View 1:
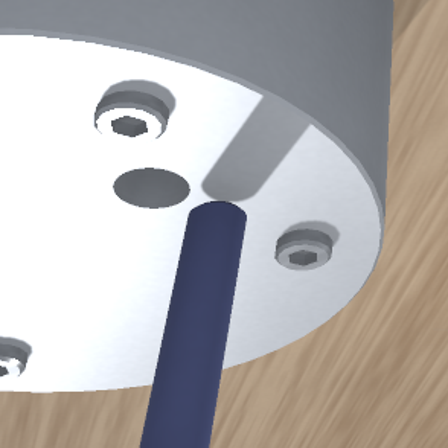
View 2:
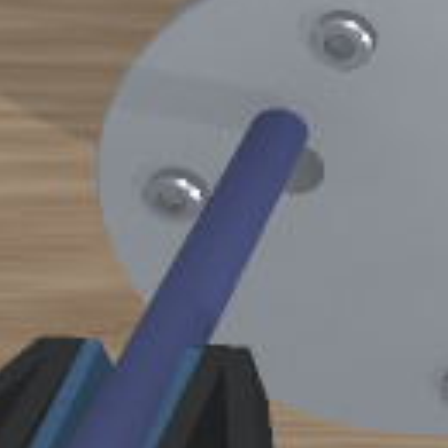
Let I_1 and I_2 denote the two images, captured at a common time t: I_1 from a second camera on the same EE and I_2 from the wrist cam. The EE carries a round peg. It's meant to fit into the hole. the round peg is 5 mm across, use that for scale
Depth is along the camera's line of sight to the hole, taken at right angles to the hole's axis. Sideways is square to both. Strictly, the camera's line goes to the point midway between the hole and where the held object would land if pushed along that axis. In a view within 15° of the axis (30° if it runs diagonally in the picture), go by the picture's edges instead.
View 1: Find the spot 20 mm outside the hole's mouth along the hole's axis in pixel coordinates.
(100, 399)

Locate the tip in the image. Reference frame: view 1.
(218, 212)

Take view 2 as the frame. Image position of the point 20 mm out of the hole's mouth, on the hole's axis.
(188, 350)

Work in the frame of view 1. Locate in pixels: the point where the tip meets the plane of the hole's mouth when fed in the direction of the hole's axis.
(221, 199)

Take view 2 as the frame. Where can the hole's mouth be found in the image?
(290, 168)

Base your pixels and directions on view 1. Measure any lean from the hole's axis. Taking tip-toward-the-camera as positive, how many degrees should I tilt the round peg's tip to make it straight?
-3 degrees

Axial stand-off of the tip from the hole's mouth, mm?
1.5 mm

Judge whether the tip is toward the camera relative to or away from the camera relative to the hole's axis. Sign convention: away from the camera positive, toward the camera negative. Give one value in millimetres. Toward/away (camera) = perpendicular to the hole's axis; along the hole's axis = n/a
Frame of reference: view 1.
0.8

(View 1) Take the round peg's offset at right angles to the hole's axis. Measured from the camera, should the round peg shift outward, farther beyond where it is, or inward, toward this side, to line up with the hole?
Inward

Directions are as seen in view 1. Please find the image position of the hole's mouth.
(152, 188)

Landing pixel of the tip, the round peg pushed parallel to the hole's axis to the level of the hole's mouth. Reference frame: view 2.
(288, 116)

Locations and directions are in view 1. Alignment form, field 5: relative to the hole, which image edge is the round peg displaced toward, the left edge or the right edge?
Right edge

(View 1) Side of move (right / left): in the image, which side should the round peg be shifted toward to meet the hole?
Left

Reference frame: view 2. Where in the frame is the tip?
(281, 127)

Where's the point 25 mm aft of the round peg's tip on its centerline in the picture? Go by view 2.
(155, 367)

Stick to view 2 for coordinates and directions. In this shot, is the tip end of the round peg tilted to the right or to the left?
It's tilted to the left.

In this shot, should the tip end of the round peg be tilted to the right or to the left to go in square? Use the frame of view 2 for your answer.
It should be tilted to the right.

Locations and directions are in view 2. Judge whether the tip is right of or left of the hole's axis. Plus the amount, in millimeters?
Left, 2.5 mm
